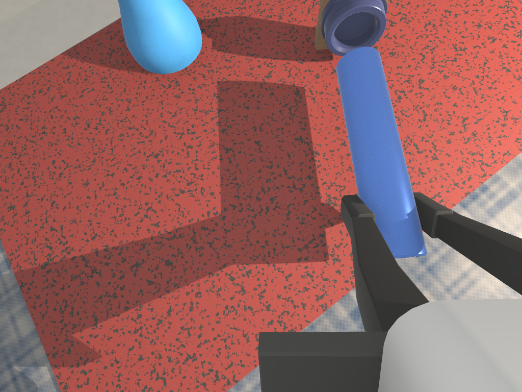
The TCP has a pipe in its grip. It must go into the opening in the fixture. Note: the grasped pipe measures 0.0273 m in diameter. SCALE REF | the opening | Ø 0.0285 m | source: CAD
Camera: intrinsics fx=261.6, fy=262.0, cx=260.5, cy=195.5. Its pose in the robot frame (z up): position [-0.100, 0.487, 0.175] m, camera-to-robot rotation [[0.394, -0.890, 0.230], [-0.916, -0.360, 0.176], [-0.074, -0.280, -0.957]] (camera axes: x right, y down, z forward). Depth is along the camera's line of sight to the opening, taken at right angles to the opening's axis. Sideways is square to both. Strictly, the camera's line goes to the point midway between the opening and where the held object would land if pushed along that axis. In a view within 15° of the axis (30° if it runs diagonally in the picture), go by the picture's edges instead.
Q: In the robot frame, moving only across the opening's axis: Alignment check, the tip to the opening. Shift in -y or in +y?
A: -y
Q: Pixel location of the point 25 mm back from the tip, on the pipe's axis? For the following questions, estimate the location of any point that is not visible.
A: (364, 96)
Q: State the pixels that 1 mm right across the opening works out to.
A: 1.6
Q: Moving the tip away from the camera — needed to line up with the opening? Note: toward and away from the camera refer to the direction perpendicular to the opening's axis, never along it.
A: Yes
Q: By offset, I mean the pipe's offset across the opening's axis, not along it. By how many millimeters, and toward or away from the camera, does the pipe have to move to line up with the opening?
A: 5 mm away from the camera.
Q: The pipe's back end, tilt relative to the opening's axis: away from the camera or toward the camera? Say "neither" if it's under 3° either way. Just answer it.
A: neither
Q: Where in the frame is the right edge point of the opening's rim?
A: (377, 25)
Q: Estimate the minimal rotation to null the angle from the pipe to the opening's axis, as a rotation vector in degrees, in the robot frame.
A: [0, 0, -1]
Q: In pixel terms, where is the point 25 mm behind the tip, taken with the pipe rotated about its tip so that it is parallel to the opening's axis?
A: (363, 96)
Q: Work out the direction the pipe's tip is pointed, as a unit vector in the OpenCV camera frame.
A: [-0.07, -0.96, 0.28]
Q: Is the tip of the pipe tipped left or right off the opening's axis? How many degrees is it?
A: 1° left
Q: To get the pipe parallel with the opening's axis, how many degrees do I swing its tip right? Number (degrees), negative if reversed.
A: 1
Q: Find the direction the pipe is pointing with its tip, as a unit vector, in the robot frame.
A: [0.89, 0.45, 0.00]
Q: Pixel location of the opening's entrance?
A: (355, 33)
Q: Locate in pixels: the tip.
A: (357, 64)
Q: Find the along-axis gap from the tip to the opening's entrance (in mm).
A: 29
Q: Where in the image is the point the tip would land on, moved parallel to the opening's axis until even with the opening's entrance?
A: (351, 29)
